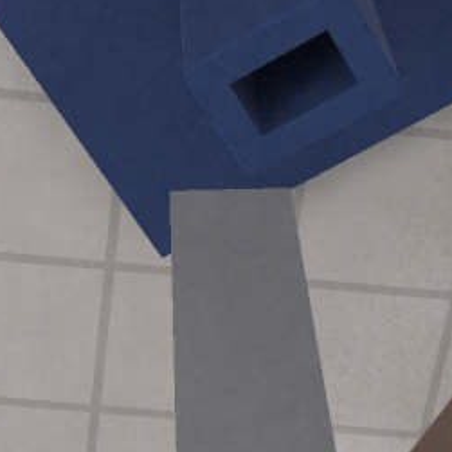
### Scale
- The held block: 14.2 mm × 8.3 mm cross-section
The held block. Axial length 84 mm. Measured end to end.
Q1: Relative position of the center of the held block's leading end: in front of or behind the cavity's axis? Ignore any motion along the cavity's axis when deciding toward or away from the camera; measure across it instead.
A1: Behind
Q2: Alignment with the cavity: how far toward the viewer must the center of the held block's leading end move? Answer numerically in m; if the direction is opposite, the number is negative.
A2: 0.0036
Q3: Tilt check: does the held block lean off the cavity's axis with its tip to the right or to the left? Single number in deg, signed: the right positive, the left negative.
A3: 0
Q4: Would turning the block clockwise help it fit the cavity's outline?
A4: No.
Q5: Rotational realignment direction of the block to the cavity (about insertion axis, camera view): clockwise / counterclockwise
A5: counterclockwise
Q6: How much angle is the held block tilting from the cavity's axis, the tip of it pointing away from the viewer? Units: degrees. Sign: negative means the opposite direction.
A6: 0
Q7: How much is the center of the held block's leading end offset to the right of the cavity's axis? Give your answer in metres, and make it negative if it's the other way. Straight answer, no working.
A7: -0.0103
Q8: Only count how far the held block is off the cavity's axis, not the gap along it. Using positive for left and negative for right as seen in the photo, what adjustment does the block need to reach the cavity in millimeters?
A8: -10.3 mm
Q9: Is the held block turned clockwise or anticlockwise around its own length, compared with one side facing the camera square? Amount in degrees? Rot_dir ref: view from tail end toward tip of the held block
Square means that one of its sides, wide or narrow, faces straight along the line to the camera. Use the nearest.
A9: 5 deg clockwise
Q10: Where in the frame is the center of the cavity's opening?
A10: [293, 84]
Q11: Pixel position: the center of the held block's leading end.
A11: [230, 219]
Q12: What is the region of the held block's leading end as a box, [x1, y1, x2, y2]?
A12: [169, 187, 290, 251]
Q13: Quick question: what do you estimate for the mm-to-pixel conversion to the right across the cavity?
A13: 7.6
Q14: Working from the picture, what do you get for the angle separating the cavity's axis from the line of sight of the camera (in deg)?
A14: 24
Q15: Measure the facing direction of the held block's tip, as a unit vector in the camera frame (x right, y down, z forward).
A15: [0.00, -0.51, 0.86]
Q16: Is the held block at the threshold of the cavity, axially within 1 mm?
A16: No
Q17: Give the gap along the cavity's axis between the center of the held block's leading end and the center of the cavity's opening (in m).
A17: 0.0282
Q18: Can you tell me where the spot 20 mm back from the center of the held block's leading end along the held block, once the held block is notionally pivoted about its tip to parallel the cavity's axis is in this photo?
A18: [238, 308]
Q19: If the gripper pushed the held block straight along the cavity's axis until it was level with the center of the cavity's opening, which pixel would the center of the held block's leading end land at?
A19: [220, 120]
